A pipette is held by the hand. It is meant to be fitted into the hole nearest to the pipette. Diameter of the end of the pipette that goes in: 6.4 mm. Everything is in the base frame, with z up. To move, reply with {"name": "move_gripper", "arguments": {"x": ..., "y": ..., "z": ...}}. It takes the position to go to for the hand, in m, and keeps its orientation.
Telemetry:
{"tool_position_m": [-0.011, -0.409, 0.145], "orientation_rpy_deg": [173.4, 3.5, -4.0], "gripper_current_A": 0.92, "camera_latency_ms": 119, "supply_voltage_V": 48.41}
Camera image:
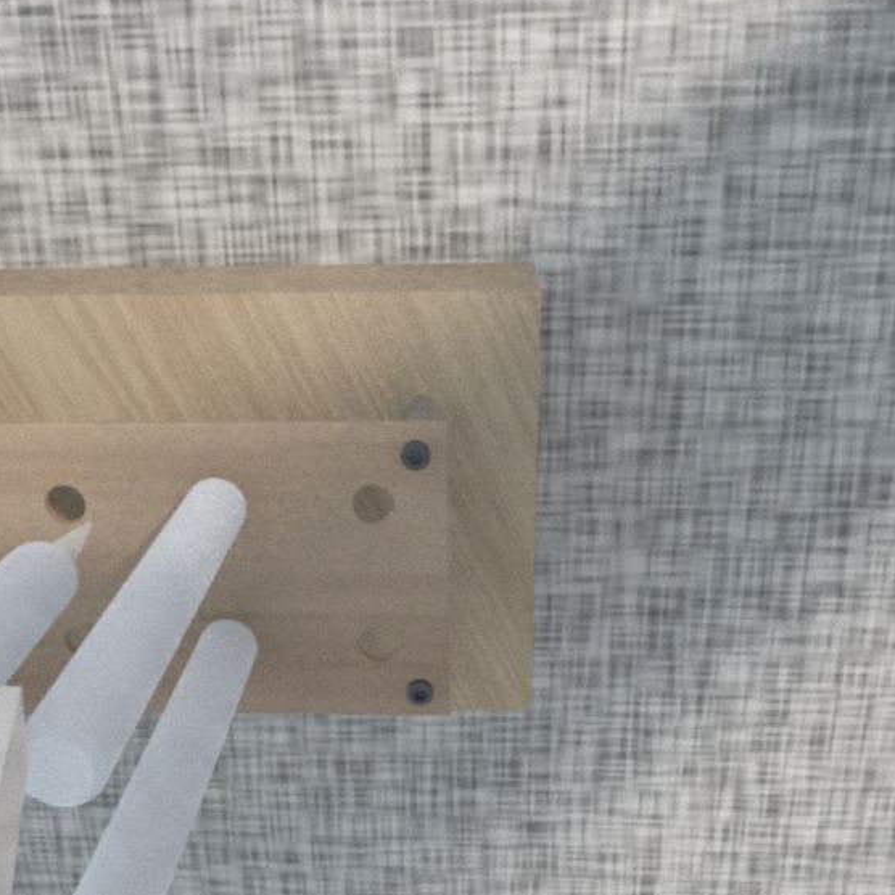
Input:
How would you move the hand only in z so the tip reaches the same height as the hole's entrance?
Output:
{"name": "move_gripper", "arguments": {"x": -0.011, "y": -0.409, "z": 0.138}}

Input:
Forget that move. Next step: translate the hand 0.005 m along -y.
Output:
{"name": "move_gripper", "arguments": {"x": -0.011, "y": -0.414, "z": 0.145}}
